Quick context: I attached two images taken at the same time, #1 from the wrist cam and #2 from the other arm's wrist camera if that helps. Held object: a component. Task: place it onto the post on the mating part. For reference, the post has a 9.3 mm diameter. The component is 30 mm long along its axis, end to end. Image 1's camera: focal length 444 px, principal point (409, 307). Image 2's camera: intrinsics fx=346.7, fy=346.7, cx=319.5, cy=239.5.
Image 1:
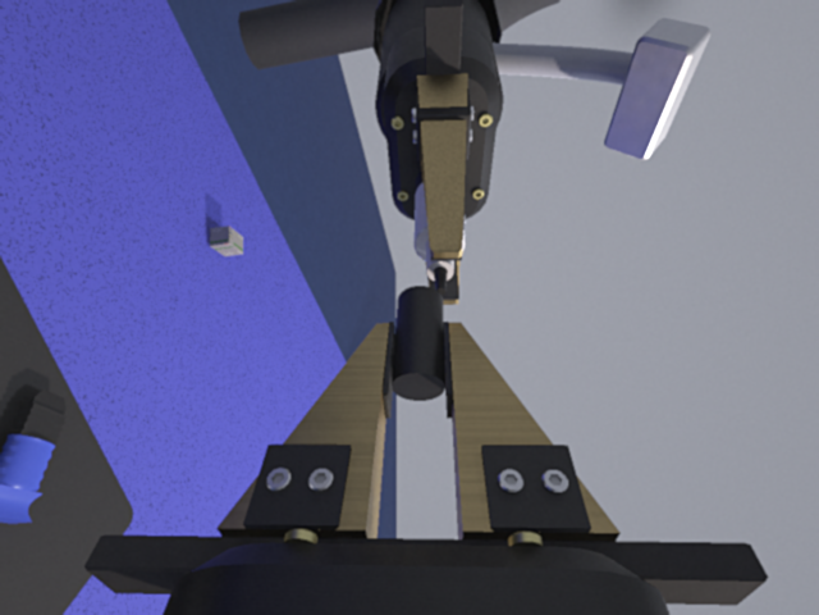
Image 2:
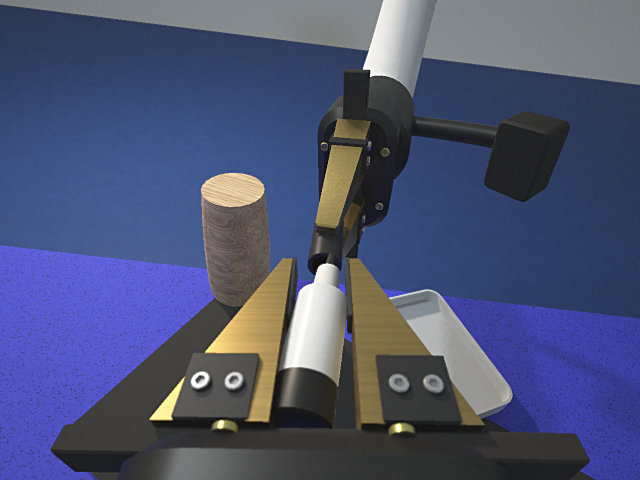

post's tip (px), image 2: (331, 256)
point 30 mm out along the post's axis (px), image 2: (340, 213)
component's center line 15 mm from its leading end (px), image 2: (327, 243)
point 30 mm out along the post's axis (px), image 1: (444, 372)
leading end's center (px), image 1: (420, 300)
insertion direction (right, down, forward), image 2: [-0.16, 0.61, -0.78]
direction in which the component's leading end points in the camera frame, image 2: [-0.09, 0.61, -0.79]
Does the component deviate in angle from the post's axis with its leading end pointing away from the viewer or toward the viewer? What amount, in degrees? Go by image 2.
toward, 1.3 degrees
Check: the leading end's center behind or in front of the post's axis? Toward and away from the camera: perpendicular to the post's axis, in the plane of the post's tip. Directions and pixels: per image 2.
behind
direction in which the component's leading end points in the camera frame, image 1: [0.03, -0.75, 0.66]
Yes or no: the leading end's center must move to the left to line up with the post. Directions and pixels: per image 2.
no
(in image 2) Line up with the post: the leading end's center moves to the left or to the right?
right
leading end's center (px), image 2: (324, 266)
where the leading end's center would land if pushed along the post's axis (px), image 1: (420, 299)
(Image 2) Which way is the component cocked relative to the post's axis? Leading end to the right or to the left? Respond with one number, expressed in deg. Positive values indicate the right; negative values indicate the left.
3.9
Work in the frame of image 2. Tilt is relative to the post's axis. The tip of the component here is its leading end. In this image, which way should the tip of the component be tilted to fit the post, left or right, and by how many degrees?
Left, 3.9 degrees
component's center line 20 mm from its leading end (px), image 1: (419, 354)
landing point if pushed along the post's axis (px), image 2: (324, 267)
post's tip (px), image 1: (441, 291)
